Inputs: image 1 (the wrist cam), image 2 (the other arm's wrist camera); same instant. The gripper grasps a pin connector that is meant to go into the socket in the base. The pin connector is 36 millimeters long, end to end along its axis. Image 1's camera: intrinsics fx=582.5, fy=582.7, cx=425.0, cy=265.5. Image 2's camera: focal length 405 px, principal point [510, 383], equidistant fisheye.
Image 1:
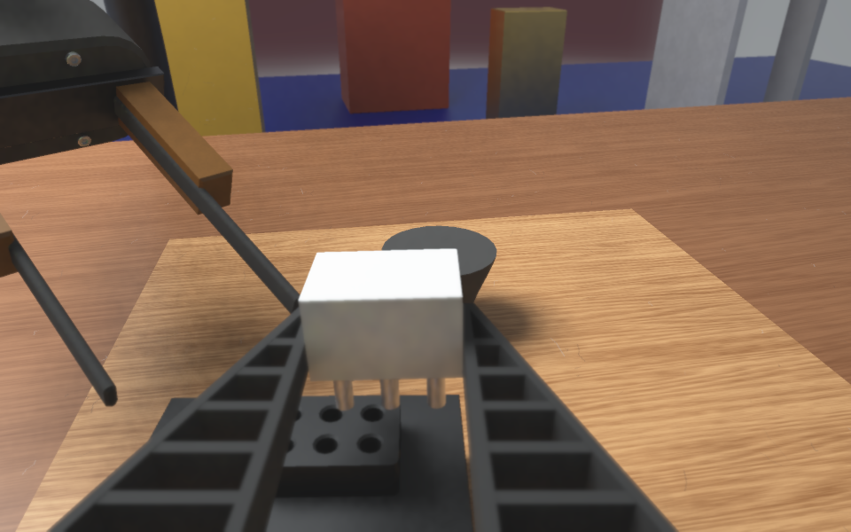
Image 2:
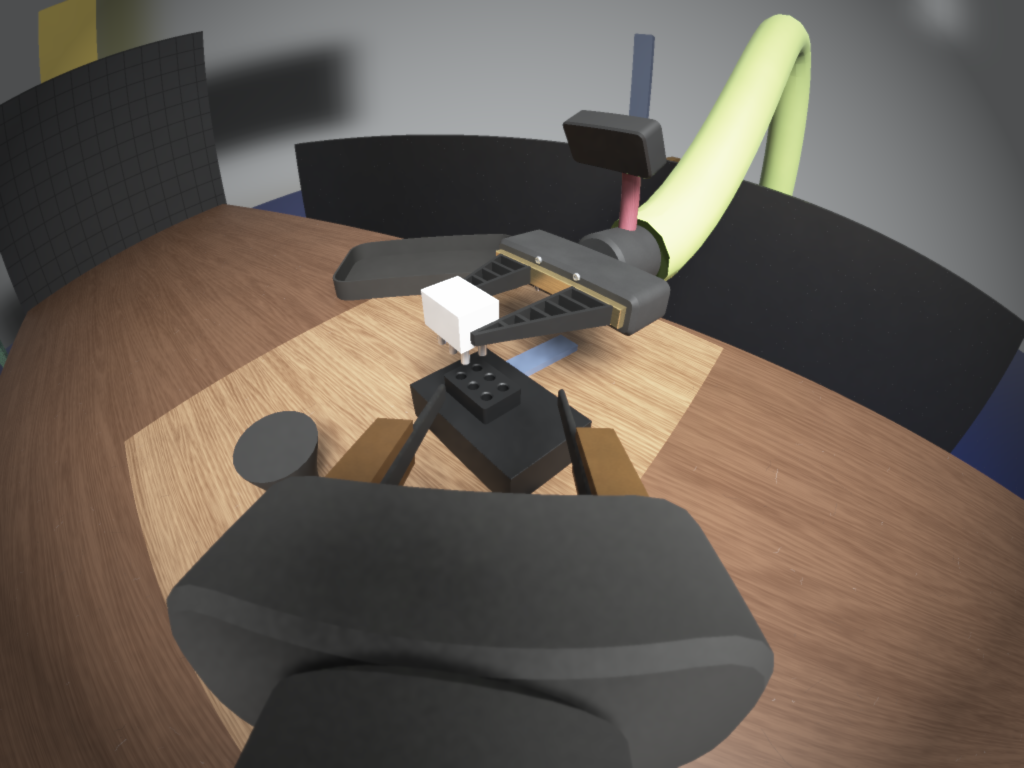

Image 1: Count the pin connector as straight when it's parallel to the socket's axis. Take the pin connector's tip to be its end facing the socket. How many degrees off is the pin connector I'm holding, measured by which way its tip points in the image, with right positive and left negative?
2°
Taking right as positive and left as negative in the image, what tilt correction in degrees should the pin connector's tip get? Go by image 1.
-2°
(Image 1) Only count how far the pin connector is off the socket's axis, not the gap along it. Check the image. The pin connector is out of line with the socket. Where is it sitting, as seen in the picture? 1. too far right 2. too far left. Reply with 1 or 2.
1
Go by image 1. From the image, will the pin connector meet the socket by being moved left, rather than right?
Yes
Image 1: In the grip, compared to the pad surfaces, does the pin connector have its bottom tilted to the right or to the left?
Right
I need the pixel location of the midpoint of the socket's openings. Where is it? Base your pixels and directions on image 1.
[329, 428]
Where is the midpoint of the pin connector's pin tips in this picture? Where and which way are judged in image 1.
[392, 388]
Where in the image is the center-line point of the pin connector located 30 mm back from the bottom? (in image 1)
[385, 292]
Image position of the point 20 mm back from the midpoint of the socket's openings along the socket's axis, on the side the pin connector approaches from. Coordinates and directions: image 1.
[323, 371]
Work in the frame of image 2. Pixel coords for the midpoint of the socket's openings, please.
[481, 381]
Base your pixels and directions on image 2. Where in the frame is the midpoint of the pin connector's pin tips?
[461, 347]
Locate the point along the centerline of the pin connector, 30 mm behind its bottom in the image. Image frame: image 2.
[458, 303]
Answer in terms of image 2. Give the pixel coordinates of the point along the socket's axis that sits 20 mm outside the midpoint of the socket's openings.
[480, 353]
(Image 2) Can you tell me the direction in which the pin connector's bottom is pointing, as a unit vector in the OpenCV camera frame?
[-0.02, 0.75, 0.67]
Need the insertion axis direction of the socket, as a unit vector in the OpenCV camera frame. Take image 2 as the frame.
[-0.01, 0.77, 0.64]
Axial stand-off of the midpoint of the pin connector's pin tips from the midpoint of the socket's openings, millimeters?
13.9 mm
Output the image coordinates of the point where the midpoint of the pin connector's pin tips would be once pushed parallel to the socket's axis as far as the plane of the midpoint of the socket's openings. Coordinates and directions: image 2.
[463, 366]
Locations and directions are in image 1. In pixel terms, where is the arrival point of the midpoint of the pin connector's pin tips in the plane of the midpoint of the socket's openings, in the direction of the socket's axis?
[393, 427]
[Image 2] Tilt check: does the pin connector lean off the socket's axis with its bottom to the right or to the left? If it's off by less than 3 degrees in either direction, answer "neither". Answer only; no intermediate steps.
neither
